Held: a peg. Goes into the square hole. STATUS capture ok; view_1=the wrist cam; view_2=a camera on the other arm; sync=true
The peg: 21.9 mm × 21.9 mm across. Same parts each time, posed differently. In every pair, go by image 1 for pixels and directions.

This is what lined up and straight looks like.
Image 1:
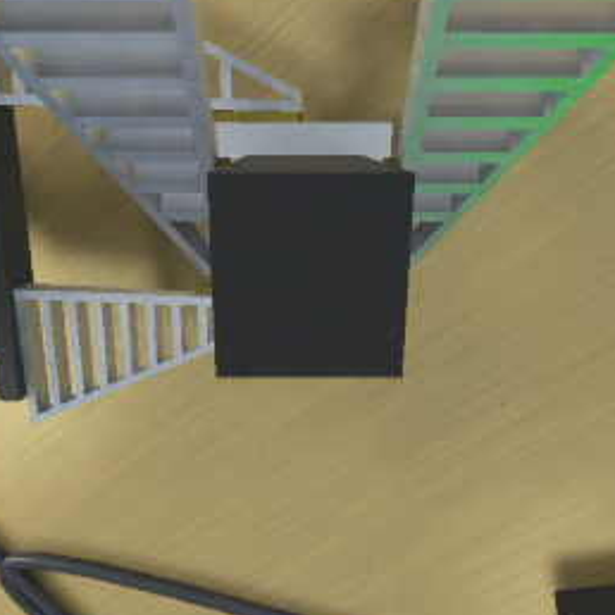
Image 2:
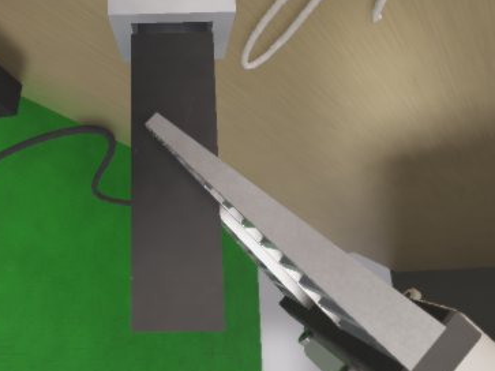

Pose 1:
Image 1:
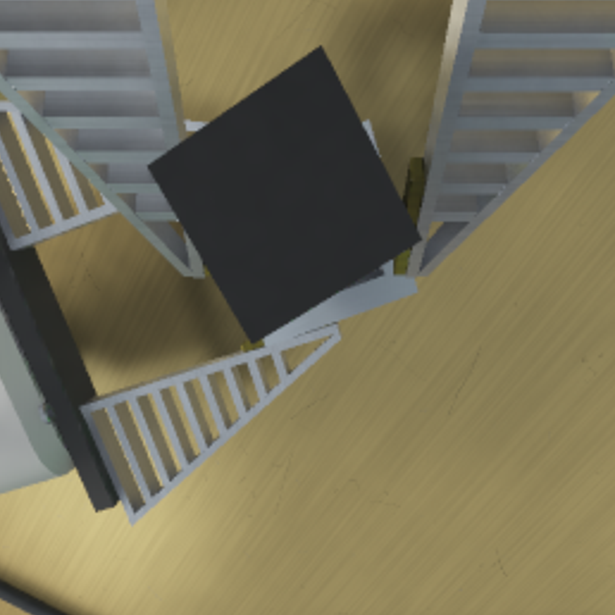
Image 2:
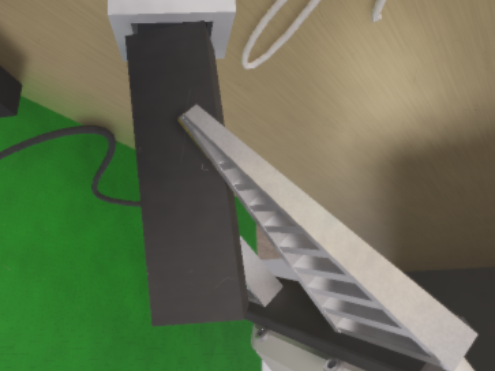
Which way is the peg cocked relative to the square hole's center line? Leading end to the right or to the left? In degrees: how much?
Right, 2°
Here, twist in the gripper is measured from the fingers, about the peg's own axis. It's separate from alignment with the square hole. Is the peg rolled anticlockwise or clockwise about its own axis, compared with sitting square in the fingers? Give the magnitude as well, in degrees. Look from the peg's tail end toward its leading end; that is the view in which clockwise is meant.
Anticlockwise, 31°
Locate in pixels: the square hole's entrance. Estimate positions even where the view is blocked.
(314, 239)

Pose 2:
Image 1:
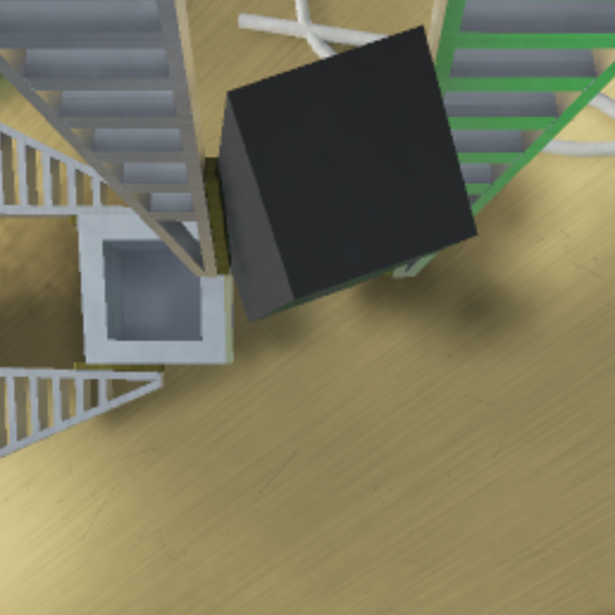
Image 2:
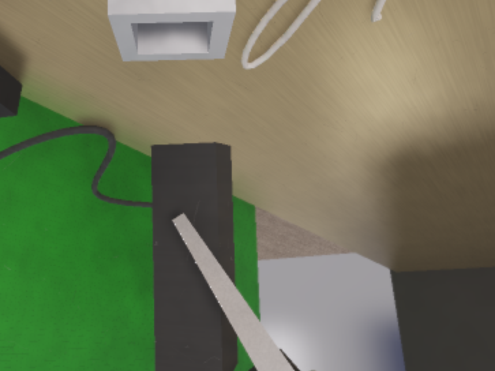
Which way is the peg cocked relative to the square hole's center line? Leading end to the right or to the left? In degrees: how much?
Left, 7°
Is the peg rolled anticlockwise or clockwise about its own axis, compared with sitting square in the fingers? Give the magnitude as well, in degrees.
Anticlockwise, 19°
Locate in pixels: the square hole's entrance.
(152, 290)

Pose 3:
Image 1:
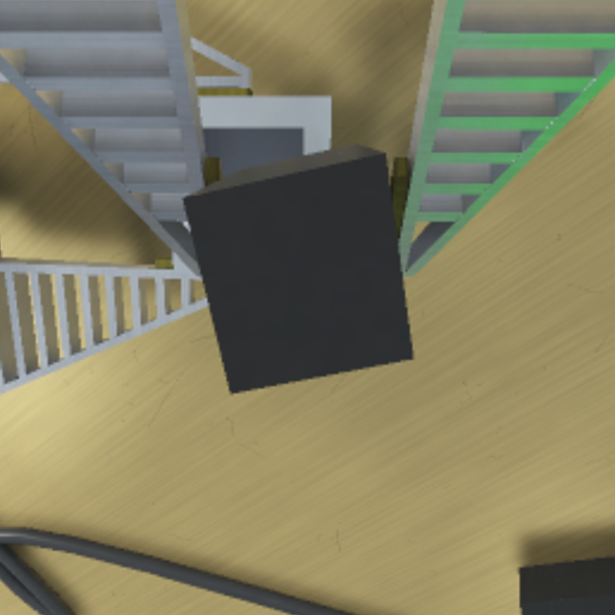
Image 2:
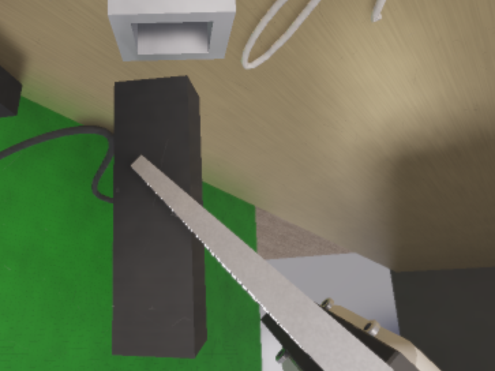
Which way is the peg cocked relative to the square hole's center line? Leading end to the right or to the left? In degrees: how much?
0°
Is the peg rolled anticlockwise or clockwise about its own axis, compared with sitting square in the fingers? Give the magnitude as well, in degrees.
Anticlockwise, 12°
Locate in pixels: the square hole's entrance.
(248, 188)
